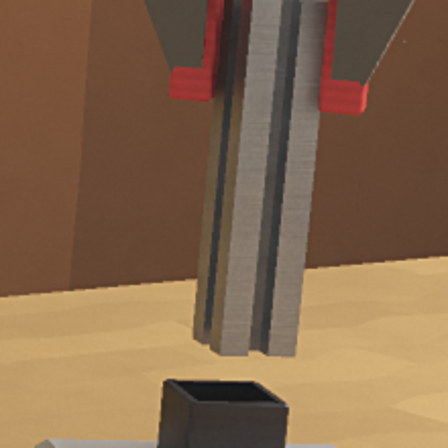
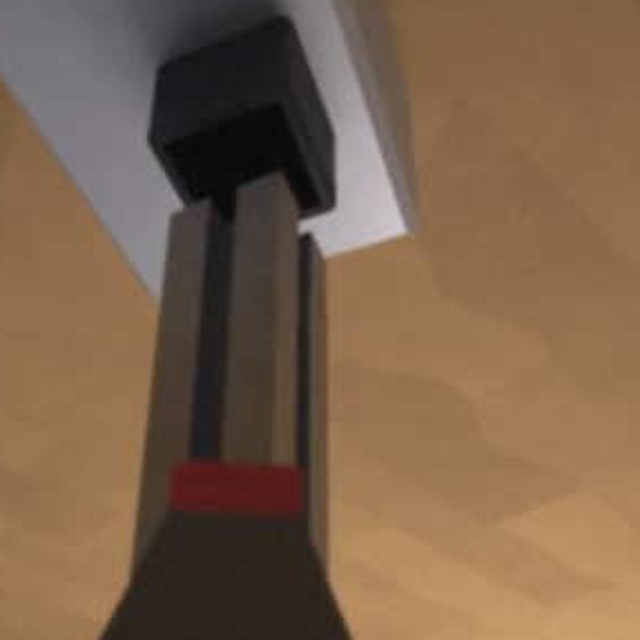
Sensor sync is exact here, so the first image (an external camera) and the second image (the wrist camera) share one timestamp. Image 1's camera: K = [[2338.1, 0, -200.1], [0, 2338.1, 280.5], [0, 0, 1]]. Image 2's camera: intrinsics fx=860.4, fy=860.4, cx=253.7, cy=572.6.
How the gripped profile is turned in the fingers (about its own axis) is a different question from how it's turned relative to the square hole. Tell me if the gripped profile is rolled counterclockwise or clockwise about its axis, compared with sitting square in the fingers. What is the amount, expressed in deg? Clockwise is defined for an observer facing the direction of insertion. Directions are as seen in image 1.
counterclockwise, 28.2°

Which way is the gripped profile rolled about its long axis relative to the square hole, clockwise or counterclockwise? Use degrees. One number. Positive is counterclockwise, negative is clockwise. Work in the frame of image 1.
2.8

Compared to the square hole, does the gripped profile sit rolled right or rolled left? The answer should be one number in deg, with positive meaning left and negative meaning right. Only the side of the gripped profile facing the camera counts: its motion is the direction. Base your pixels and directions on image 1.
-2.8

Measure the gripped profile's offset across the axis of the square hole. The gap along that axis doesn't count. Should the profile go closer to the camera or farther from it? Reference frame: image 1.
Closer

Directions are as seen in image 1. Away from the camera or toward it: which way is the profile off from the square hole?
away
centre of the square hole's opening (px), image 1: [225, 391]
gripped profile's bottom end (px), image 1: [243, 347]
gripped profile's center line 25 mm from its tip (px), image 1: [255, 217]
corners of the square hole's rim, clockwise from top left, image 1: [172, 380], [251, 382], [279, 402], [197, 401]
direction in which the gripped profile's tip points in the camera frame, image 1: [-0.06, 0.98, 0.19]
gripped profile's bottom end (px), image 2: [250, 238]
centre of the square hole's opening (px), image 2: [244, 175]
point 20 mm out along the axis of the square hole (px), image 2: [238, 288]
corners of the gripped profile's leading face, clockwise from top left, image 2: [170, 213], [280, 170], [326, 261], [225, 296]
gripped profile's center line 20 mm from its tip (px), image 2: [244, 359]
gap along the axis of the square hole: 8.7 mm
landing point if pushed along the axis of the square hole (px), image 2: [252, 192]
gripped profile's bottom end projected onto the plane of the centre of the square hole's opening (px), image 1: [238, 391]
